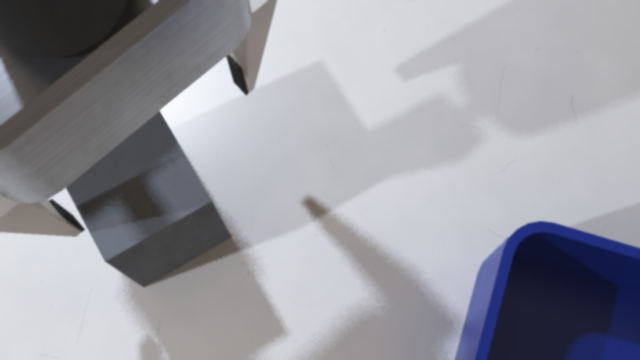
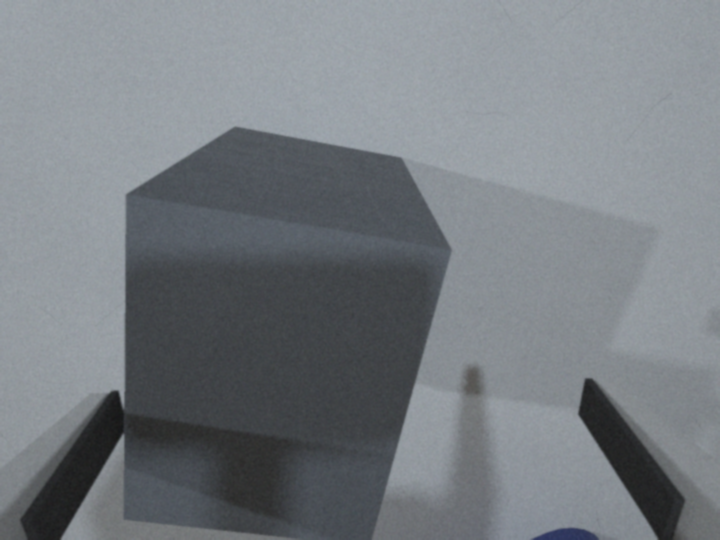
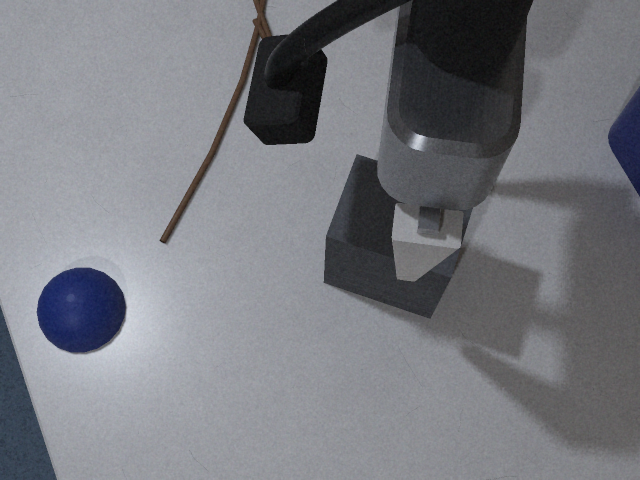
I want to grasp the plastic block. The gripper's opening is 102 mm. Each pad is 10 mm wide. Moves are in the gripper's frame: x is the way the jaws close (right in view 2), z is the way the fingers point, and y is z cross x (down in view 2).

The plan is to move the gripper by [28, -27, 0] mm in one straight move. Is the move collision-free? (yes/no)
no
